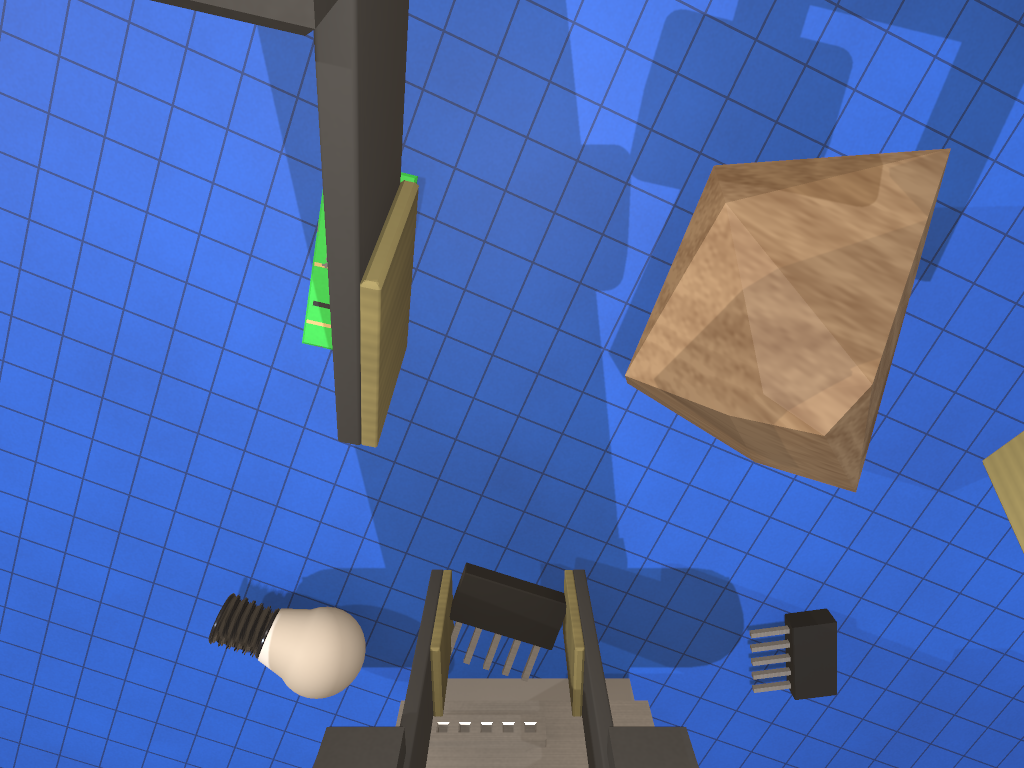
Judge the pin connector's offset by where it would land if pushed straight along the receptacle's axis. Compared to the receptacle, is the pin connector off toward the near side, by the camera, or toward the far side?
Toward the far side, 13.4 mm.

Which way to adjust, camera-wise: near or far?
Near.

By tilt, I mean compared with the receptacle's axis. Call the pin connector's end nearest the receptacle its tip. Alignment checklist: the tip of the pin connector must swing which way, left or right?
right

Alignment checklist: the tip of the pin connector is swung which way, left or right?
left

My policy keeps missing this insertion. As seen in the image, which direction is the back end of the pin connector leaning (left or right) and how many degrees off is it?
Right, 20 degrees

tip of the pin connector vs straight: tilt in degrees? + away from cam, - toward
-8°
